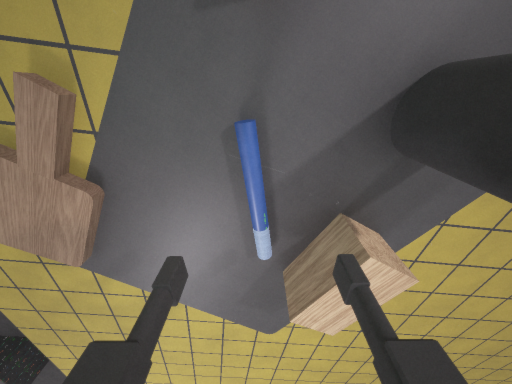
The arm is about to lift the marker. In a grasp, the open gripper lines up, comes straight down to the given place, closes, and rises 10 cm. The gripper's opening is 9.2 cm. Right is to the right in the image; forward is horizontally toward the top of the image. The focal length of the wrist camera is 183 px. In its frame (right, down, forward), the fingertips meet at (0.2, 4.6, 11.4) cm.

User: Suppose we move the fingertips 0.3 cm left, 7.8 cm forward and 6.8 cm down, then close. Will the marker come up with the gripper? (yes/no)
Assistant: yes

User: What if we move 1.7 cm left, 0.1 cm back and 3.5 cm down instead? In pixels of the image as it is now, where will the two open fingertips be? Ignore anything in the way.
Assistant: (179, 229) and (295, 227)

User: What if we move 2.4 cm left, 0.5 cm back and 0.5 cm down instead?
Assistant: (153, 265) and (293, 264)

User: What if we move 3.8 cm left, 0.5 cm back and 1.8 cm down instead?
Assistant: (143, 249) and (270, 247)

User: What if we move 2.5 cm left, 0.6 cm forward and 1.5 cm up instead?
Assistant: (128, 280) and (300, 279)
